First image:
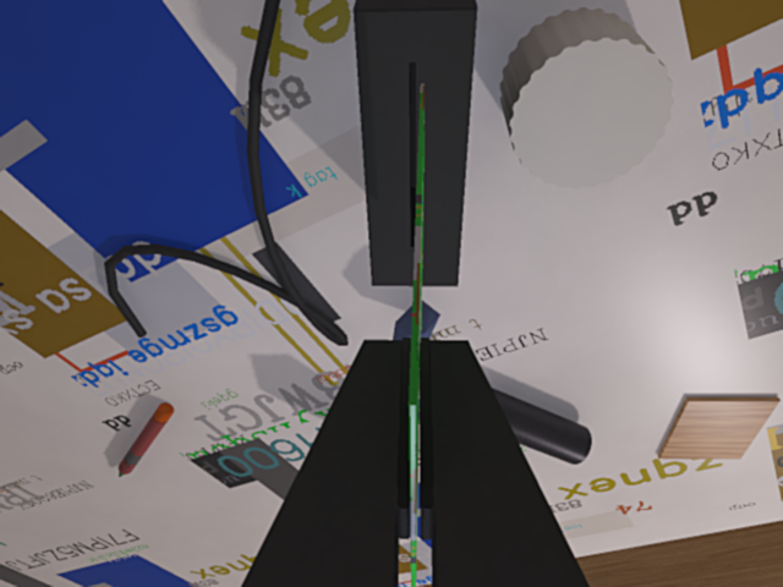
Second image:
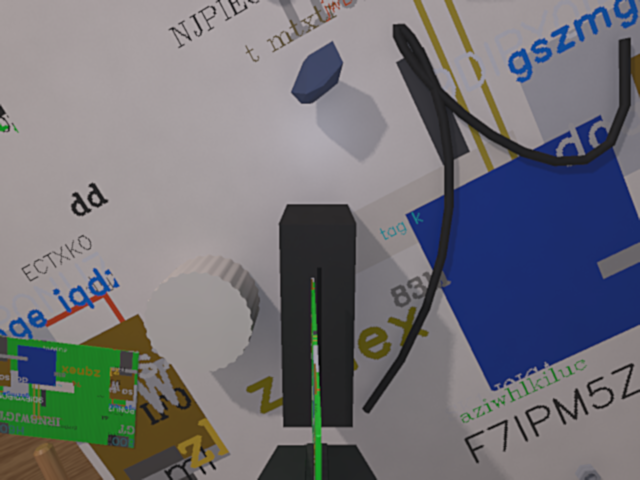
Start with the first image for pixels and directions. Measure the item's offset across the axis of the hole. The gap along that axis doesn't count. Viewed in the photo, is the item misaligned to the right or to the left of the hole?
Right
